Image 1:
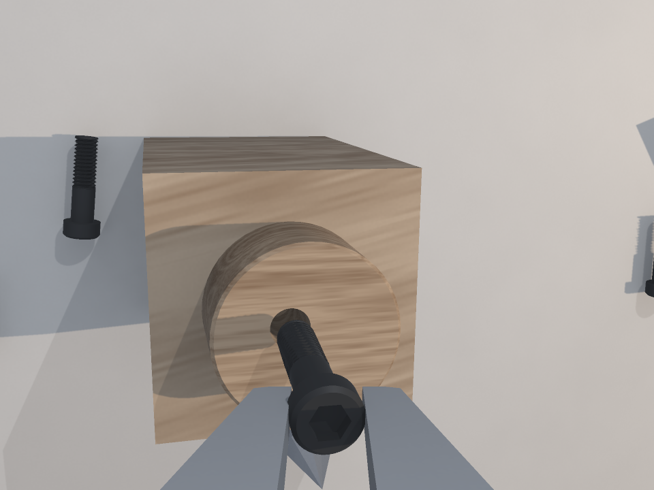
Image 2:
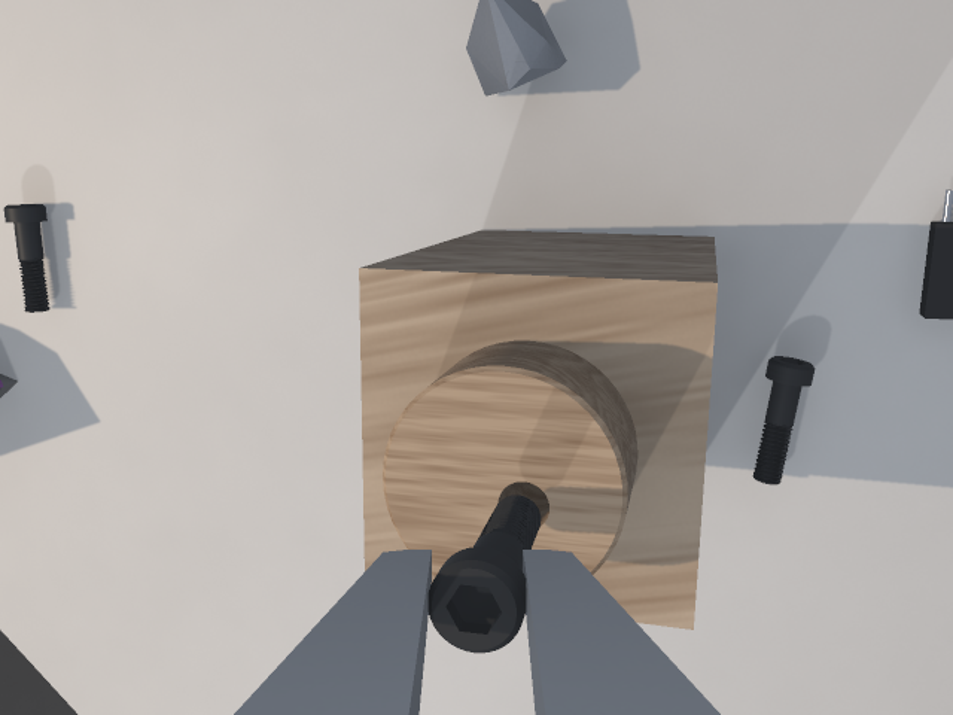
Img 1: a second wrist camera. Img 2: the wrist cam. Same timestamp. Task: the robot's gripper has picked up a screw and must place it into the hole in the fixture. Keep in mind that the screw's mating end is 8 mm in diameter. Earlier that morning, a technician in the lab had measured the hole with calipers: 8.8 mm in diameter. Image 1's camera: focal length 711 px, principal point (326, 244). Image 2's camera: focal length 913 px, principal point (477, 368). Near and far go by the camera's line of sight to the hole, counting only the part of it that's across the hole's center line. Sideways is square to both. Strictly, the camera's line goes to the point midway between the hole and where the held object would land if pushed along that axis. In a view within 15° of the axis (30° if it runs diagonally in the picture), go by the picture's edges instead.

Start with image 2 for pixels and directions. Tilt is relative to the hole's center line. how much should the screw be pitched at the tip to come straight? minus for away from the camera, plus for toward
+3.6°
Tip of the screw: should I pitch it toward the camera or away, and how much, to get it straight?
Toward, 3.6°
